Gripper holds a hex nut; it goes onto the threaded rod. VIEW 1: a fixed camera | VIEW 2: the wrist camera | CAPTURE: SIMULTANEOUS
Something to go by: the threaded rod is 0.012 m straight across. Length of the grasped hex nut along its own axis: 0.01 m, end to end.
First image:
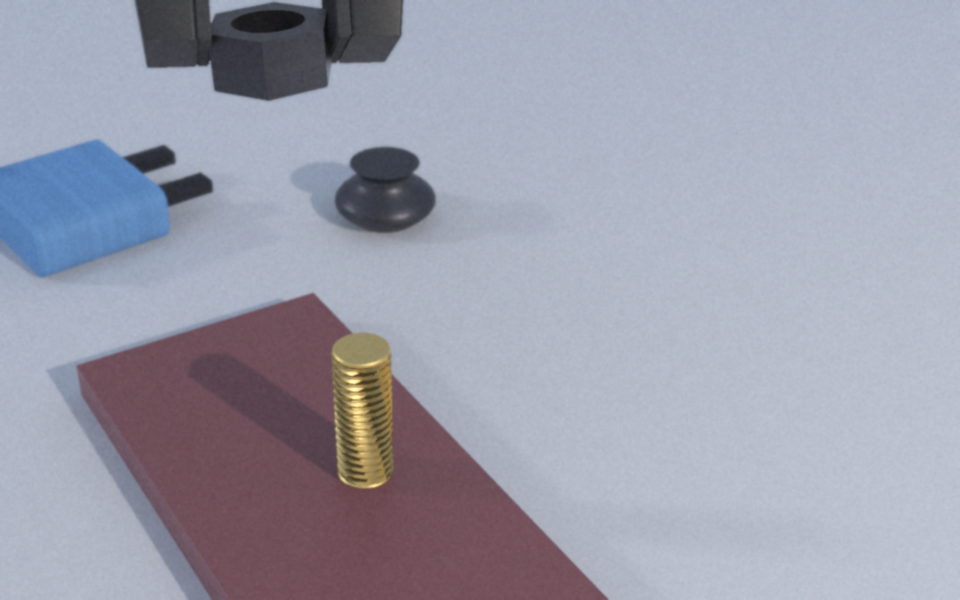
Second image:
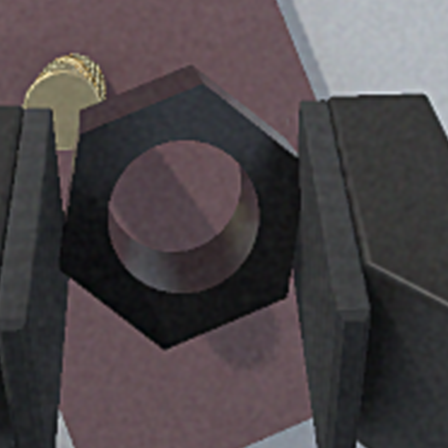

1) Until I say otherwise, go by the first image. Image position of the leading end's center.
(274, 78)

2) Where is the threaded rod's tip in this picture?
(361, 348)

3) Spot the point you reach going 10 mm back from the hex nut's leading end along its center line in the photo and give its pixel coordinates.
(268, 22)

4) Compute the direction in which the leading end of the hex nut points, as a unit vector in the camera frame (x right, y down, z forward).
[0.03, 0.87, 0.49]

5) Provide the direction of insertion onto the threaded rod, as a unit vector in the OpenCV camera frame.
[-0.02, 0.83, 0.55]

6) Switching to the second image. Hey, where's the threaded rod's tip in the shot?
(62, 110)

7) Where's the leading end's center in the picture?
(173, 183)

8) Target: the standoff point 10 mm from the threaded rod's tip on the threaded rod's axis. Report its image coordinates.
(58, 119)

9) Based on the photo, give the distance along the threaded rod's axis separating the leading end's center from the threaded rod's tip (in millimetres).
58.8 mm

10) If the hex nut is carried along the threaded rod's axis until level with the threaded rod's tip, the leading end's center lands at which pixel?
(154, 106)

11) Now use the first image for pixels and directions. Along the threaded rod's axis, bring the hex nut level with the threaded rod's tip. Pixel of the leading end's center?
(292, 355)

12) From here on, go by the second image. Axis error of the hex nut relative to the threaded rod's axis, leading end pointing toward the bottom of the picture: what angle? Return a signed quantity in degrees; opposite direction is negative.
-4

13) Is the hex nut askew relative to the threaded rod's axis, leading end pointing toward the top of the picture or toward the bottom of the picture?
up

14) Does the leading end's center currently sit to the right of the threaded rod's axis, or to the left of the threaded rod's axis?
right

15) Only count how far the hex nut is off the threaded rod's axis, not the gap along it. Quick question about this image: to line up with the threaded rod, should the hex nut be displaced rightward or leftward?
It should be displaced leftward.

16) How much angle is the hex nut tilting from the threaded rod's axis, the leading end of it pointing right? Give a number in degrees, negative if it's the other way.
-2
